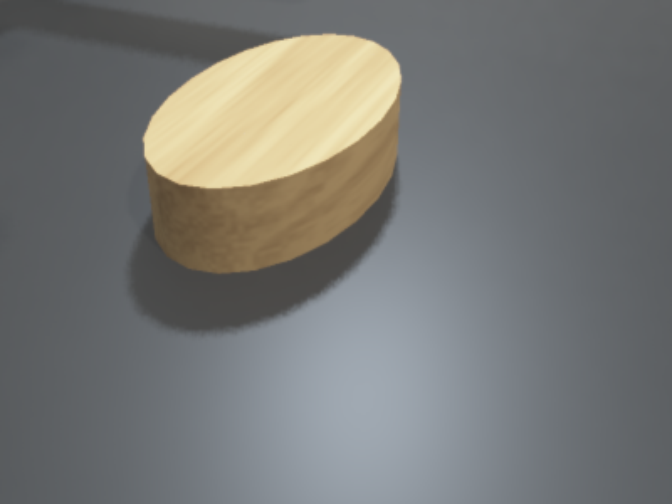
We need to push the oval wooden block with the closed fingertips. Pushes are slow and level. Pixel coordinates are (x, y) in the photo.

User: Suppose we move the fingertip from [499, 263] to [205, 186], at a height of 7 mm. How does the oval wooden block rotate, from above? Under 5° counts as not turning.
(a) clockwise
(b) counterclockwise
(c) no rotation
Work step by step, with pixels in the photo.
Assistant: In the photo, it goes mostly left.
The center of mass is at [282, 136]. Projected to the push's height, it's at [282, 152].
The push's line passes below the center of mass.
Pushing left, below the center of mass, turns it clockwise.
Answer: a
